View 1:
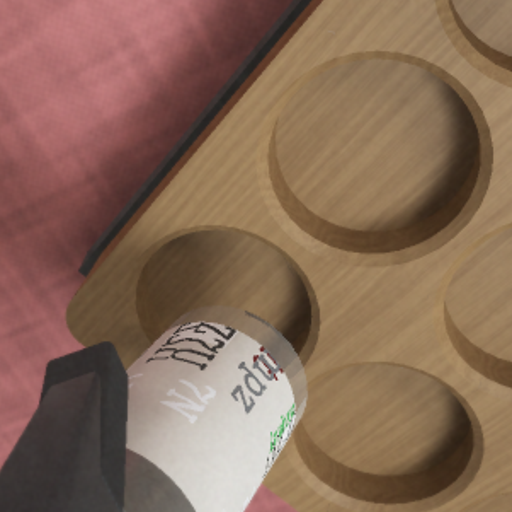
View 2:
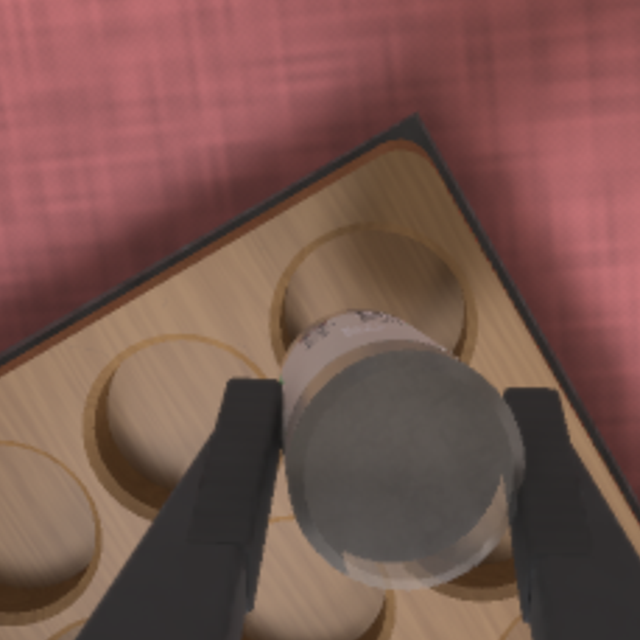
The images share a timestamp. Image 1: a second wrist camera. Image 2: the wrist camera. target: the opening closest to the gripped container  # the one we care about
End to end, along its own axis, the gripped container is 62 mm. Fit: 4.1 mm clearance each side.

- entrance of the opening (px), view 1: [219, 315]
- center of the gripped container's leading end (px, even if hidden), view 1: [234, 372]
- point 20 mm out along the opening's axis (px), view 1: [199, 366]
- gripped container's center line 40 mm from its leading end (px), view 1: [143, 488]
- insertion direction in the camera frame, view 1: [0.29, -0.51, 0.81]
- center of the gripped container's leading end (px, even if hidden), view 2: [358, 389]
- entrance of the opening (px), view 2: [373, 325]
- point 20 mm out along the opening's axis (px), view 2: [372, 354]
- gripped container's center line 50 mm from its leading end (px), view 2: [396, 451]
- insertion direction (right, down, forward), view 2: [0.02, -0.18, 0.98]
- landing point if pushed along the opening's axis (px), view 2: [361, 356]
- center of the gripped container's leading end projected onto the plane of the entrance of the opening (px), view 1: [252, 318]
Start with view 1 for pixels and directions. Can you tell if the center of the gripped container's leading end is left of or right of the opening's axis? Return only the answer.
right
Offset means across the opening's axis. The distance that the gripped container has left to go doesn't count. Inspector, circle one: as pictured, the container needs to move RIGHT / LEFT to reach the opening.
Left
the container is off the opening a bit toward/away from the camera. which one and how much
toward, 2.0 mm
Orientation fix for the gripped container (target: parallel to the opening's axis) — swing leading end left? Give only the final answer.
yes
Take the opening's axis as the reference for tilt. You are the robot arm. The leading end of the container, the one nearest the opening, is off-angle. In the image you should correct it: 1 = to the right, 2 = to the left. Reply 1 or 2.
2
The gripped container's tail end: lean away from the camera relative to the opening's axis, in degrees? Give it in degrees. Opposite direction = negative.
-0.5
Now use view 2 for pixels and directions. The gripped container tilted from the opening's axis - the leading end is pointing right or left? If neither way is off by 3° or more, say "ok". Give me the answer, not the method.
left
